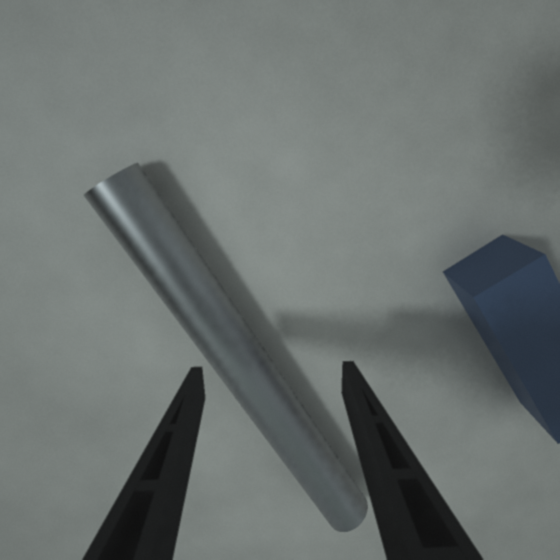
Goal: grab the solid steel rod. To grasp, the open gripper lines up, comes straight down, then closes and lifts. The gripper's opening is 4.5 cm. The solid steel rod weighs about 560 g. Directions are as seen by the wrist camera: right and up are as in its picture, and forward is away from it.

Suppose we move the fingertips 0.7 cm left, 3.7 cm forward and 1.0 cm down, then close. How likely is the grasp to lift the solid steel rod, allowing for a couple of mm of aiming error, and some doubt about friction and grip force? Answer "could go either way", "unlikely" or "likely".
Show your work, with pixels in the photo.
Open fingertips: (202, 384) and (310, 380)
Their height above the table: 1.7 cm
Way in: clear.
The fingers overlap it by 0.5 cm from their tips.
They meet a corner or a slope.
That's too steep for friction to hold.
Answer: unlikely

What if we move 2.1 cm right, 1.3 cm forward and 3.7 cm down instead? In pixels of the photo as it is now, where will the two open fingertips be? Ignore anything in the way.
(270, 476) and (395, 470)

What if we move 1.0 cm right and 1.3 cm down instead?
(234, 422) and (372, 416)
